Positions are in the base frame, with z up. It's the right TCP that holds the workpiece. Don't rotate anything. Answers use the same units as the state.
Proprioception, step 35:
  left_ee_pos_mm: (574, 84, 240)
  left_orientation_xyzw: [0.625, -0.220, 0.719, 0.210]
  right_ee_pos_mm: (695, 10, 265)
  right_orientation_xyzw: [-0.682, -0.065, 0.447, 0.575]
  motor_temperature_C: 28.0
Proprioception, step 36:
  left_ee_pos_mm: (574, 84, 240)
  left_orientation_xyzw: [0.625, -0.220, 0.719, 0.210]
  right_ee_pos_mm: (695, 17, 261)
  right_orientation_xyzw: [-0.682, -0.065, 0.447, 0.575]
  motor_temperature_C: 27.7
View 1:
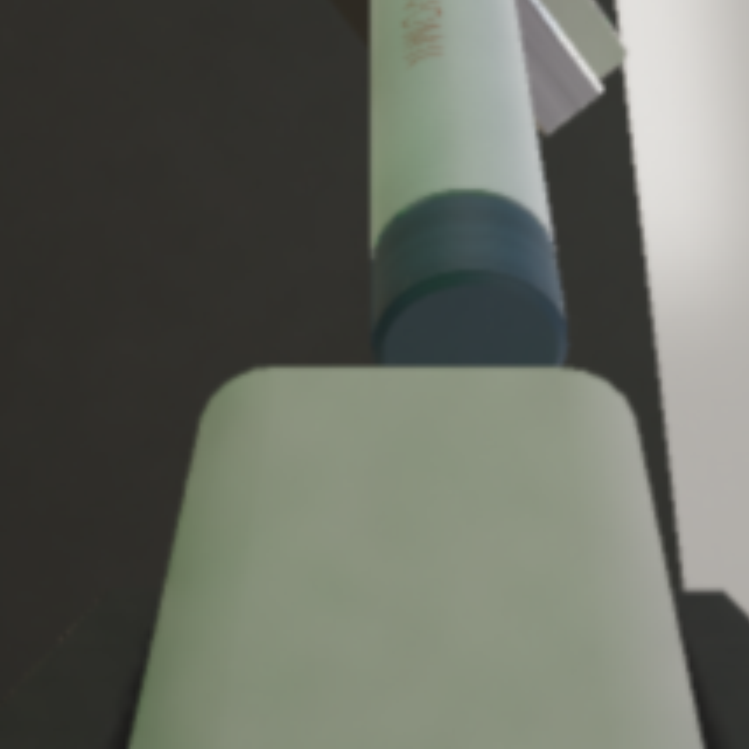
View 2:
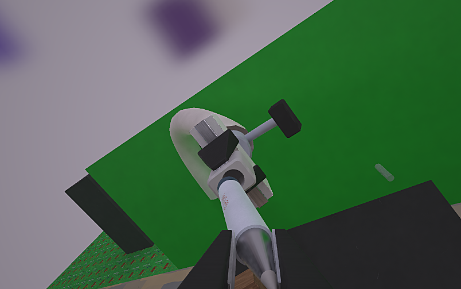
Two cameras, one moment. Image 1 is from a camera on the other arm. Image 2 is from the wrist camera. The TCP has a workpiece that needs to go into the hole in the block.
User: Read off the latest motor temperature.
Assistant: 27.7 C

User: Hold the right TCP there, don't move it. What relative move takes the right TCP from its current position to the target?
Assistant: (0, 0, 0)
